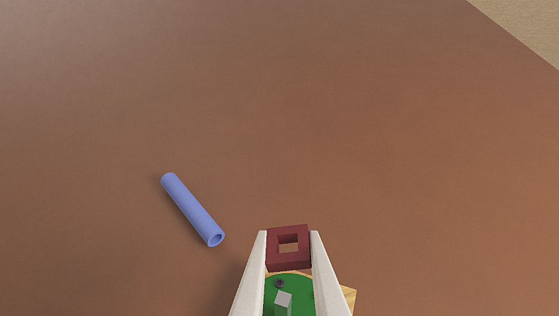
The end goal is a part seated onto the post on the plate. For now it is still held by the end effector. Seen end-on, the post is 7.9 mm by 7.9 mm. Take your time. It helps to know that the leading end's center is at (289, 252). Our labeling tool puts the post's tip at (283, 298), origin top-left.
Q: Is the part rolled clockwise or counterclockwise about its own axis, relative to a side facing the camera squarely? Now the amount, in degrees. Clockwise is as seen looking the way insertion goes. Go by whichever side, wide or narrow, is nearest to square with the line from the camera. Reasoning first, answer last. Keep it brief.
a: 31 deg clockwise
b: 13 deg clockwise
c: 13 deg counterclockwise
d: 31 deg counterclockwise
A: Across its leading end, its midline runs from (268, 254) to (310, 249)
Square to the camera, that would run from (269, 258) to (309, 245)
So it's rolled about 13° clockwise
=> b
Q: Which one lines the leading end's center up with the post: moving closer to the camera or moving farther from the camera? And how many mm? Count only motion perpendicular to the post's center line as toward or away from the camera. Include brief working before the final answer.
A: Leading end at (289, 252), post at (283, 298)
Gap along the axis ≈ 47.2 mm
Pushed straight on, it lands at (288, 298)
Its miss has a component of 0.3 px farther from the camera
Scale that way ≈ 1.79 px/mm
Offset = 0.3 / 1.79 = 0.2 mm
=> Closer, 0.2 mm
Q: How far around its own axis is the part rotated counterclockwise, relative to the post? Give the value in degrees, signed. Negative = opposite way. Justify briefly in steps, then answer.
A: Across its leading end, its midline runs from (268, 254) to (310, 249)
Matched to the post, that would run from (270, 248) to (309, 255)
So it's rolled about 19° counterclockwise
=> 19
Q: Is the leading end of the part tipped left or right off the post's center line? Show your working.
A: Leading end at (289, 252)
10 mm back along its center line: (285, 238)
If it were straight, that would be at (289, 239)
The difference has a component of 4.2 px left
At about 2.27 px/mm, that's 4.2 / 2.27 = 1.9 mm
Its top leans asin(1.9 / 10) = 11° that way, so its leading end points right
=> Right
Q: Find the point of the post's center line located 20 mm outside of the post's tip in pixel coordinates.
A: (282, 281)
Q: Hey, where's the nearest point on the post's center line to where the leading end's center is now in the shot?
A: (282, 252)
